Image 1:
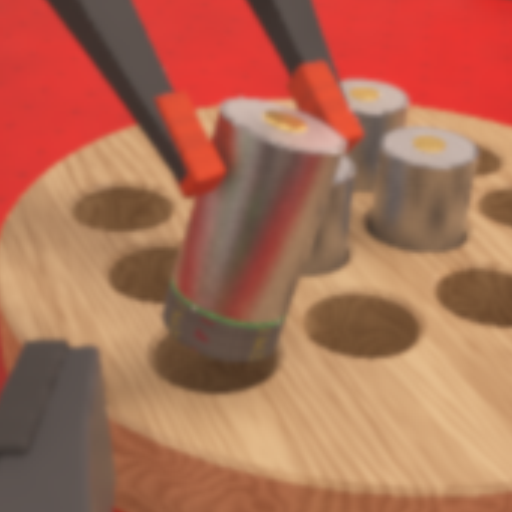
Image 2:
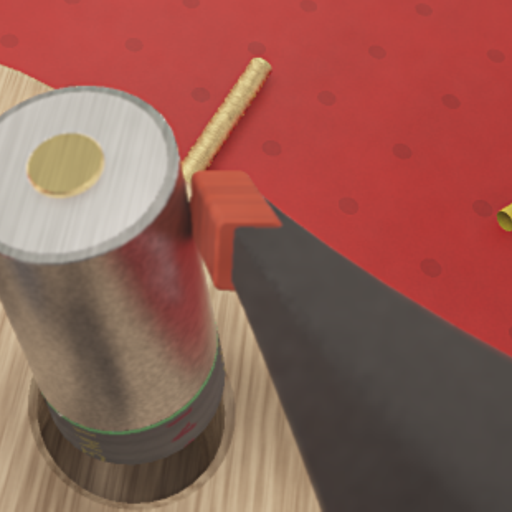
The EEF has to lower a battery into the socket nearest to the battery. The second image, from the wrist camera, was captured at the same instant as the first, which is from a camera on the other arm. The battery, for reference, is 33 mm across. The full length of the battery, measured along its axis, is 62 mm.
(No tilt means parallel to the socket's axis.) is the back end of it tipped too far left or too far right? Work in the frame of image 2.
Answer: left
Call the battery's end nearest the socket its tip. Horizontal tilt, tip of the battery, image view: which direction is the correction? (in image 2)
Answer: Left
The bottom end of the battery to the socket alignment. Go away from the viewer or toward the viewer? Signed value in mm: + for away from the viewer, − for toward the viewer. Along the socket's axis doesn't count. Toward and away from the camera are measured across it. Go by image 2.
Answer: -1.1
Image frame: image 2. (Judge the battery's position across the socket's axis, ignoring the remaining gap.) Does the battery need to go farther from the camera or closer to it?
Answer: Closer to the camera, by 1.1 mm.
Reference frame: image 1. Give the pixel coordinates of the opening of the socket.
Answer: (216, 351)
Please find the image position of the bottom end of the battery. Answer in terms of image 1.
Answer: (219, 329)
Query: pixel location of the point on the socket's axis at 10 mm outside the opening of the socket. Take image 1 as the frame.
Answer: (216, 322)
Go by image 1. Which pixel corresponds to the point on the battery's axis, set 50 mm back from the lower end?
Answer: (271, 164)
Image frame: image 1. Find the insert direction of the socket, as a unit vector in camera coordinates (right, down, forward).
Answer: [-0.05, 0.83, 0.56]
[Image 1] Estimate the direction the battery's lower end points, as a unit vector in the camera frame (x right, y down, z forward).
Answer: [-0.29, 0.84, 0.45]
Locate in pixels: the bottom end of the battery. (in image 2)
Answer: (135, 377)
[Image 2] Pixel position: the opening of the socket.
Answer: (132, 403)
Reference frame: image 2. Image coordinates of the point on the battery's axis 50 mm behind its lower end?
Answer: (81, 212)
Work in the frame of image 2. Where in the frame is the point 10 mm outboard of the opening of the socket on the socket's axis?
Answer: (137, 379)
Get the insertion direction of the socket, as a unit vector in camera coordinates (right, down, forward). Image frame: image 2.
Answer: [-0.08, 0.68, 0.73]
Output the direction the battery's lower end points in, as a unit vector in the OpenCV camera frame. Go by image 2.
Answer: [0.18, 0.72, 0.67]
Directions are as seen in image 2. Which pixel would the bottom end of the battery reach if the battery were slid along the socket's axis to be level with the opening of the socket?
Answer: (131, 397)
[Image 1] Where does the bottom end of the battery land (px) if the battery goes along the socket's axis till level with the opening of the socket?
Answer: (219, 353)
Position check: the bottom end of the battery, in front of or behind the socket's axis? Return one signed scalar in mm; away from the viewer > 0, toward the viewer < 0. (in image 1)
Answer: -0.9
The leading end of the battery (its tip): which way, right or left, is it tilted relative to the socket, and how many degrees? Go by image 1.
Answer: Left, 14.2°
